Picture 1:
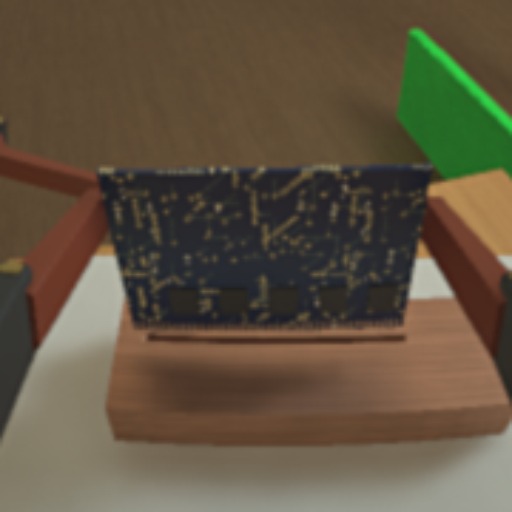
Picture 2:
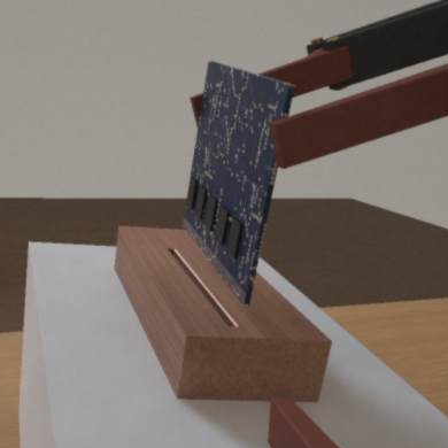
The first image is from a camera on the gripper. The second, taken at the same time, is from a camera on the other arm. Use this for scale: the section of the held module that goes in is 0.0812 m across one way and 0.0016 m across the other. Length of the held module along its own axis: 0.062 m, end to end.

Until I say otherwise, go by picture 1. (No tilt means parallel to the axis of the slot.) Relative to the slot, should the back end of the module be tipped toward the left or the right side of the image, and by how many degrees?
Toward the right side, 2 degrees
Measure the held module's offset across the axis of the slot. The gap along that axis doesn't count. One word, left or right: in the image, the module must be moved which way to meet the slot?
right
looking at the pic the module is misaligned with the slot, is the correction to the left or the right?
to the right
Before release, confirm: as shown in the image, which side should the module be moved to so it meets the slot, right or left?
Right
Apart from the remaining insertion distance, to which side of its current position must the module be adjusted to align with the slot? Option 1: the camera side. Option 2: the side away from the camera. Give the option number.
2
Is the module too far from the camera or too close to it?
Too close to the camera, by 3 mm.
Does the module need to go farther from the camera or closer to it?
Farther from the camera, by 3 mm.
